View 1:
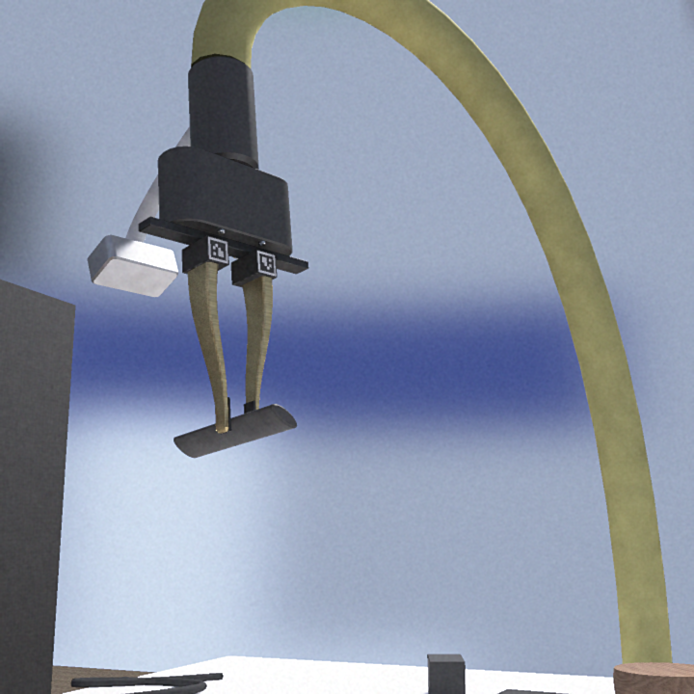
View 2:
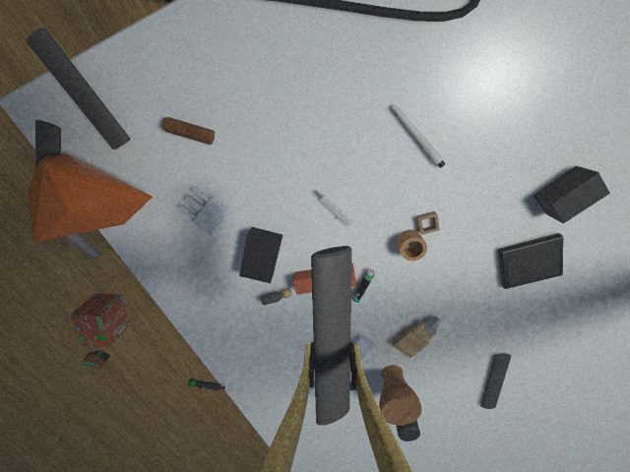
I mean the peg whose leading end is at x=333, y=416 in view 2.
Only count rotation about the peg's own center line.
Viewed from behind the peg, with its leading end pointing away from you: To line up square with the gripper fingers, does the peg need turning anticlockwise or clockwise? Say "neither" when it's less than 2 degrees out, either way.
Clockwise
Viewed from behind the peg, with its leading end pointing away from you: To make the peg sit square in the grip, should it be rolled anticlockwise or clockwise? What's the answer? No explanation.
Clockwise
